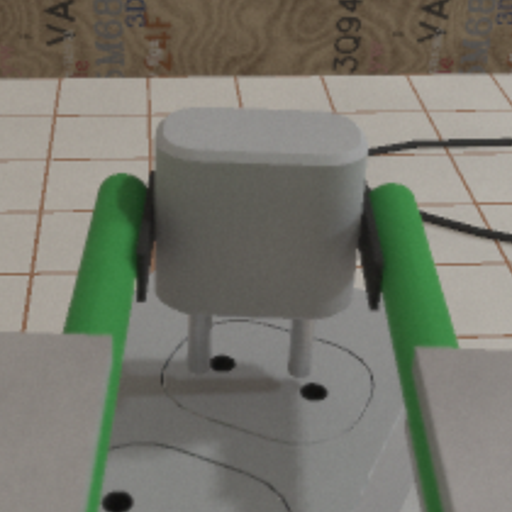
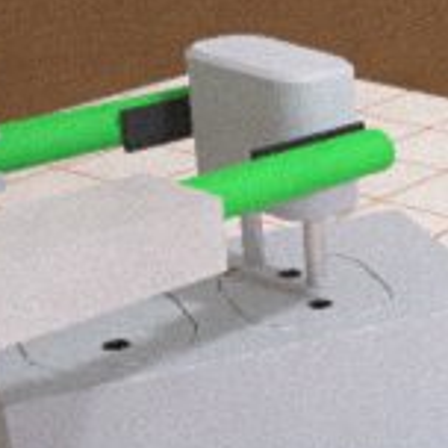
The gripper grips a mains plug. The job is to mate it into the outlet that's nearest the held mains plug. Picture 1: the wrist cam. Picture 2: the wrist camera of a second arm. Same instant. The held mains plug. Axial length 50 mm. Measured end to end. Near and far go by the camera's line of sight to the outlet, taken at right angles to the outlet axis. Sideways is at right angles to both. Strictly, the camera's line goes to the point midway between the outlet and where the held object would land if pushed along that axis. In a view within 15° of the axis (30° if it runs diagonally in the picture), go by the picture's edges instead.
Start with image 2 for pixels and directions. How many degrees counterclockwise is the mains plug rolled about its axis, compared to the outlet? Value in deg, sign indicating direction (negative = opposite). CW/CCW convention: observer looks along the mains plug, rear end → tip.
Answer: +24.2
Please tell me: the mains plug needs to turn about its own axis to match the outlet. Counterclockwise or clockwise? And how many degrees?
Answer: clockwise, 24.2 deg
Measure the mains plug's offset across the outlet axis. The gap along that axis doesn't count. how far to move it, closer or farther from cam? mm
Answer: closer, 1.7 mm
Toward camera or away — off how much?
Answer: 1.7 mm away from the camera.
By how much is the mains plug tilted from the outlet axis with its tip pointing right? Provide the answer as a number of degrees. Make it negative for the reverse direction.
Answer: -1.7
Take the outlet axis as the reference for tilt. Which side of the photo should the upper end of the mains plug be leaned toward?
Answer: The left.
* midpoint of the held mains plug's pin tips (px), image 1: (248, 370)
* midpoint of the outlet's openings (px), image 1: (267, 377)
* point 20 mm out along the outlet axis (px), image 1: (271, 291)
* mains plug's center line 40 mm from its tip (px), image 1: (258, 182)
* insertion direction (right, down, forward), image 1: [-0.02, 0.87, 0.50]
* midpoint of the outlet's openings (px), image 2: (304, 288)
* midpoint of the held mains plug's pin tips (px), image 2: (285, 275)
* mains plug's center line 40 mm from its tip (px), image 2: (273, 100)
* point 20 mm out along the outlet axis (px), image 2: (296, 204)
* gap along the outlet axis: 2.8 mm
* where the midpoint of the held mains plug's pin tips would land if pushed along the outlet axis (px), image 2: (286, 286)
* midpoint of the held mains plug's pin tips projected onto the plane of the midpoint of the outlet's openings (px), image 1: (248, 382)
